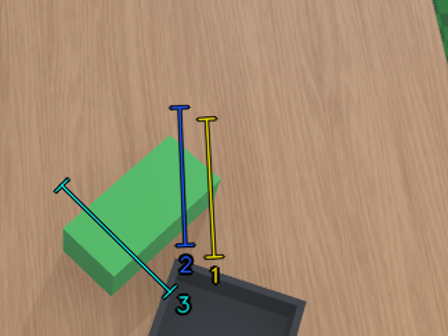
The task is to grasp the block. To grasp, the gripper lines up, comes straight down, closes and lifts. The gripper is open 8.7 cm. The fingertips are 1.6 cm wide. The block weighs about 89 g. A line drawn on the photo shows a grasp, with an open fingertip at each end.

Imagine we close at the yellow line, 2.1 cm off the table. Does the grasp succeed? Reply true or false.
false
